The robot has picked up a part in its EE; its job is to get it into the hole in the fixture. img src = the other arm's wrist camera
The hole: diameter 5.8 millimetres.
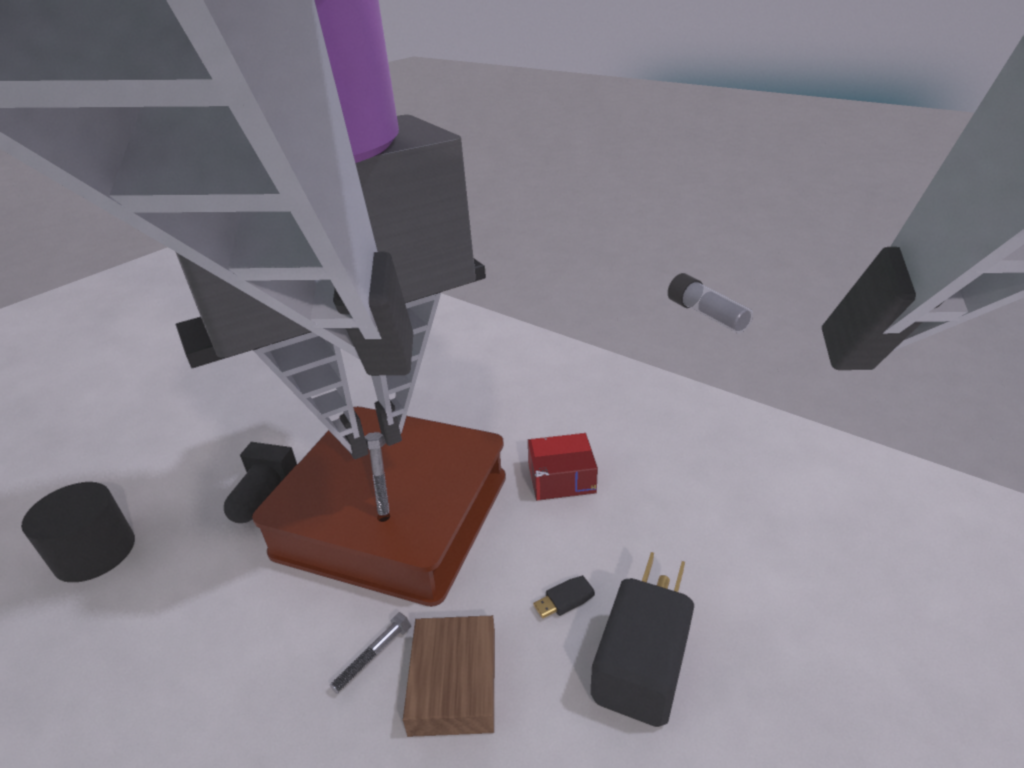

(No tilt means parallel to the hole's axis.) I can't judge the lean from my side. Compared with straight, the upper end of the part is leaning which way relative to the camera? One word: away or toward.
away
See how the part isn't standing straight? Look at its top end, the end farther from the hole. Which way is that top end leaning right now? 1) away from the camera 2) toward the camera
1
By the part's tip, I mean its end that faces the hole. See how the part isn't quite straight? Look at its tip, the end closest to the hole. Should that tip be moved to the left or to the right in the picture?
Right
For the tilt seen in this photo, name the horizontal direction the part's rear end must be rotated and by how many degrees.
Left, 5°
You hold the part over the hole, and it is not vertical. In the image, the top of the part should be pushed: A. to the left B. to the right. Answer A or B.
A
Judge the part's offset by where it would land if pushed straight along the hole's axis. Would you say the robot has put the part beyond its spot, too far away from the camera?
Yes
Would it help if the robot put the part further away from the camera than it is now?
No
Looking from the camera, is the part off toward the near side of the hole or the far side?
Far side
